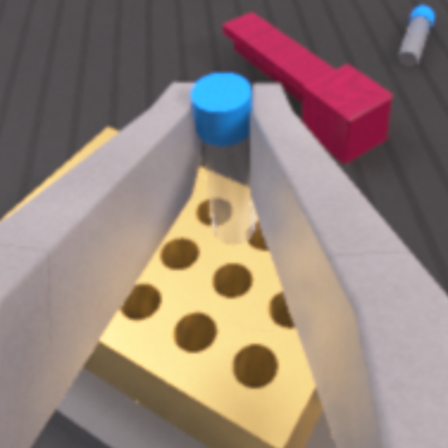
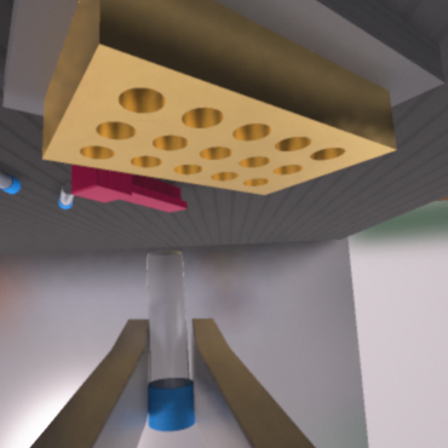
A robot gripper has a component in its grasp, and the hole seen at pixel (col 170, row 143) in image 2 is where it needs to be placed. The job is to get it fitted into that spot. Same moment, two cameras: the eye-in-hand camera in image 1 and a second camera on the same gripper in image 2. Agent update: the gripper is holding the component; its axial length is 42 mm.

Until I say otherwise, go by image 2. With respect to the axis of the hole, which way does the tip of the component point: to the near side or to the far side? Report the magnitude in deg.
1.7° to the far side
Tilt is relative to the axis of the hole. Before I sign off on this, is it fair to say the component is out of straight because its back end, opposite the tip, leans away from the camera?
No
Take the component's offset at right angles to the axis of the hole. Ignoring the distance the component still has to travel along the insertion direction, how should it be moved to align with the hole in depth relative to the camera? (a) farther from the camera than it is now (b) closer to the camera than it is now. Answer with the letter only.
a
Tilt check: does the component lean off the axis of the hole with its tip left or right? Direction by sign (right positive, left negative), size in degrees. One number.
-1.4
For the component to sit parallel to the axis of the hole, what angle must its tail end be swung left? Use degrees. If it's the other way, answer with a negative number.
+1.4
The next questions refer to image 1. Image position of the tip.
(234, 229)
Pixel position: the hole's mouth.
(232, 280)
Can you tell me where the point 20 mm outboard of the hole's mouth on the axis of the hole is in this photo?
(229, 233)
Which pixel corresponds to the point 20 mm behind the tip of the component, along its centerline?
(228, 170)
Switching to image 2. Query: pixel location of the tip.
(164, 253)
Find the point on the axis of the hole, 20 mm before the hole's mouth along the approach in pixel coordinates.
(171, 203)
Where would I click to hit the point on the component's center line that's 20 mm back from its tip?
(167, 329)
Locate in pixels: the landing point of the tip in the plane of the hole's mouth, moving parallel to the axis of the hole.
(161, 124)
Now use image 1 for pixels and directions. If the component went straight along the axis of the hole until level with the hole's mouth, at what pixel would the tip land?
(239, 320)
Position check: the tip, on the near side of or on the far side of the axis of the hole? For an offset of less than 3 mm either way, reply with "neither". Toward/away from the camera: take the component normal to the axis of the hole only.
near side
